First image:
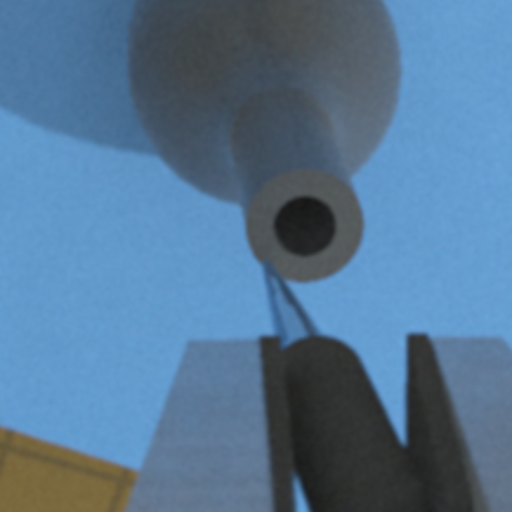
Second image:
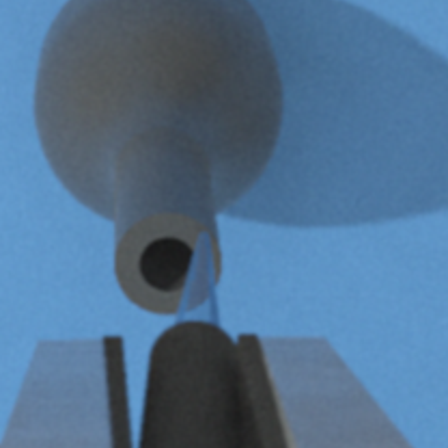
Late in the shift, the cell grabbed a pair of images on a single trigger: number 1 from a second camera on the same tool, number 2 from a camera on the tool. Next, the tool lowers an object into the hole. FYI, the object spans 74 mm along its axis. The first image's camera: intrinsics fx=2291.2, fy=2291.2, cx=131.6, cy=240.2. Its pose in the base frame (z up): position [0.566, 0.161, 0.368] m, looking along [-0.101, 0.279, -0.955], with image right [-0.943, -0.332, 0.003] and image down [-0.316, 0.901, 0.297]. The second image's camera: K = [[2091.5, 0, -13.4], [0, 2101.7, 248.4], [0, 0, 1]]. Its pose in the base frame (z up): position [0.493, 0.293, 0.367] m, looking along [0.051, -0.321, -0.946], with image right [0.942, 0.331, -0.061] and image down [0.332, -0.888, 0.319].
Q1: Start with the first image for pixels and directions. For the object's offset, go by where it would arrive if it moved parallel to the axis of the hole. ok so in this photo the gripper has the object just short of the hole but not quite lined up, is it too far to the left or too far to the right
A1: too far to the left

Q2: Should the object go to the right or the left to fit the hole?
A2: It should go to the right.

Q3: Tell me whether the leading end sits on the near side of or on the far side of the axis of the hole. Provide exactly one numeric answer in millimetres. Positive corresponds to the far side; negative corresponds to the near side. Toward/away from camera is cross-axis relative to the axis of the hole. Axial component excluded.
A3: 3

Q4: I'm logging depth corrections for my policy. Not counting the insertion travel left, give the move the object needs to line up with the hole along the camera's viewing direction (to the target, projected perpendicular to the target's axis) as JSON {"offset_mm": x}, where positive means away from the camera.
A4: {"offset_mm": -3}

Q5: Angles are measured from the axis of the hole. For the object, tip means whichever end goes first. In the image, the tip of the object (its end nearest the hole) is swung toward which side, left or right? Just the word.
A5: left

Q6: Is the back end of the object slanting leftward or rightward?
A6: It slants rightward.

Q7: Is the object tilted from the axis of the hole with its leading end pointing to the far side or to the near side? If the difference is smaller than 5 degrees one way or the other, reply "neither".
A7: neither

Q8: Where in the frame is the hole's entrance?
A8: (304, 226)

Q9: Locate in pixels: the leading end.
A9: (266, 264)

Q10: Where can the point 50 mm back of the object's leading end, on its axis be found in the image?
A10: (337, 433)

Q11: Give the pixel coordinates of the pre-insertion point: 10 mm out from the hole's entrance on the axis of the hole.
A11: (312, 255)

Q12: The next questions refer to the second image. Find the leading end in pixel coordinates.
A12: (204, 236)

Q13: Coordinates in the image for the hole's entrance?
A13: (168, 264)

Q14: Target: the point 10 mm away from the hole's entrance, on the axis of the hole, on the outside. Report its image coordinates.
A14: (169, 293)

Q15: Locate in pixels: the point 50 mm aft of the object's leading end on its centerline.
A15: (191, 417)

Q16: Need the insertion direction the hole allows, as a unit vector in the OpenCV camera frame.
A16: [0.06, -0.32, 0.95]

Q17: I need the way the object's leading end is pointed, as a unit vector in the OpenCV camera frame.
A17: [0.12, -0.34, 0.93]

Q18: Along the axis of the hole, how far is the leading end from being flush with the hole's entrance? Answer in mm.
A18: 1 mm

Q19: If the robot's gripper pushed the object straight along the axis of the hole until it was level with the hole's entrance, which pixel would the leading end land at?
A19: (203, 233)

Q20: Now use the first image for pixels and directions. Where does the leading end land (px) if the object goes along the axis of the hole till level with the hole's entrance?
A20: (266, 261)

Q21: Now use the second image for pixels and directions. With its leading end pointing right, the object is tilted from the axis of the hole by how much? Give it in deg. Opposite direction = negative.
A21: 4

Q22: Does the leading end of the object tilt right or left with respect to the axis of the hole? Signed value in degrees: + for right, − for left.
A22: 4
